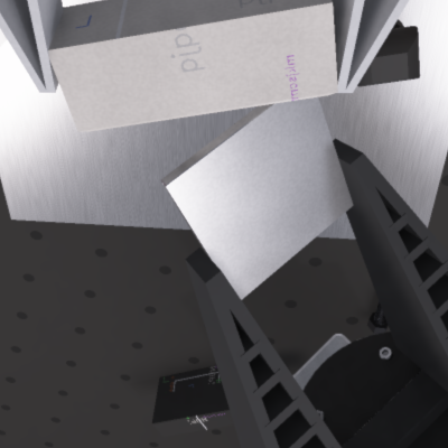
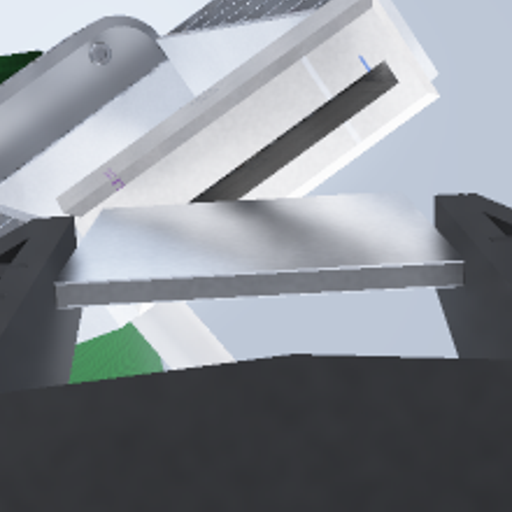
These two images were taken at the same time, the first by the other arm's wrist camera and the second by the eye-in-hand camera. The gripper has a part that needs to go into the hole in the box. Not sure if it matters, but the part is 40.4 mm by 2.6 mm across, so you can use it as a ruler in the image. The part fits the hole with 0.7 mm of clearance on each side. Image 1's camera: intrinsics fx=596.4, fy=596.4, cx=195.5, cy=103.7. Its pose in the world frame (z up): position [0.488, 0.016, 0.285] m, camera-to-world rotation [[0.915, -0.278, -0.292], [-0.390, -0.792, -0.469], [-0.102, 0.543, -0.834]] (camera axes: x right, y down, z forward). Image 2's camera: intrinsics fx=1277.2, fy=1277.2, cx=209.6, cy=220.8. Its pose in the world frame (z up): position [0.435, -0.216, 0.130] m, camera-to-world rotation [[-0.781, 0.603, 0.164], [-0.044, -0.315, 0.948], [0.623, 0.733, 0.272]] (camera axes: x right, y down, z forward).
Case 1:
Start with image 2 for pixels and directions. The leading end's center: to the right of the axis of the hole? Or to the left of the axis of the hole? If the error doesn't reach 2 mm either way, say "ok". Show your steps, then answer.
Leading end at [252, 209], hole at [273, 157]
Gap along the axis ≈ 6.6 mm
Pushed straight in, it lands at [242, 203]
Its miss has a component of 30.7 px left
Scale that way ≈ 6.98 px/mm
Offset = 30.7 / 6.98 = 4.4 mm
So: left
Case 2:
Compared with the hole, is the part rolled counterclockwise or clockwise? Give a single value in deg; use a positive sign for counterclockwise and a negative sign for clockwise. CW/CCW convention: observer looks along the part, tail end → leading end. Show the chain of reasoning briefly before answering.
Across its leading end, its midline runs from [103, 217] to [401, 200]
Matched to the hole, that would run from [130, 292] to [376, 124]
So it's rolled about 31° clockwise
So: -31
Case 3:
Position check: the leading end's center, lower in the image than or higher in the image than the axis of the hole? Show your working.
Leading end at [252, 209], hole at [273, 157]
Gap along the axis ≈ 6.6 mm
Pushed straight in, it lands at [242, 203]
Its miss has a component of 45.9 px toward the bottom of the picture
Scale that way ≈ 7.1 px/mm
Offset = 45.9 / 7.1 = 6.5 mm
So: lower
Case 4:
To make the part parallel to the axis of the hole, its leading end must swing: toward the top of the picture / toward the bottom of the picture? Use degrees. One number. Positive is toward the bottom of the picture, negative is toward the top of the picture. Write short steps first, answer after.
Leading end at [252, 209]
30 mm back along its center line: [255, 250]
If it were straight, that would be at [306, 239]
The difference has a component of 10.5 px toward the bottom of the picture
At about 8.82 px/mm, that's 10.5 / 8.82 = 1.2 mm
Its tail end leans asin(1.2 / 30) = 2° that way, so its leading end points toward the top of the picture
So: +2
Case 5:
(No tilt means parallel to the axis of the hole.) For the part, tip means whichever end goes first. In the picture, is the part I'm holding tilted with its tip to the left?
No
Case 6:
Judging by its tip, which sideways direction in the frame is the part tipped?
Right
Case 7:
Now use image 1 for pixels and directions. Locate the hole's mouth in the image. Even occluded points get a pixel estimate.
[198, 99]
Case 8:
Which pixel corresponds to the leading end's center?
[237, 125]
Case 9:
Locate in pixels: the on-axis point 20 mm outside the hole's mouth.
[214, 167]
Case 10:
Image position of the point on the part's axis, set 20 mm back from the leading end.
[264, 183]
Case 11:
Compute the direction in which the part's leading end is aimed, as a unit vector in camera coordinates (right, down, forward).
[-0.36, -0.71, -0.61]
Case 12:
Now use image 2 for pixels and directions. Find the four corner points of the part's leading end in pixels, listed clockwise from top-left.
[102, 208], [401, 191], [402, 210], [104, 227]
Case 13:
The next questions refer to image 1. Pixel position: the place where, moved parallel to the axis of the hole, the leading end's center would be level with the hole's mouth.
[232, 101]
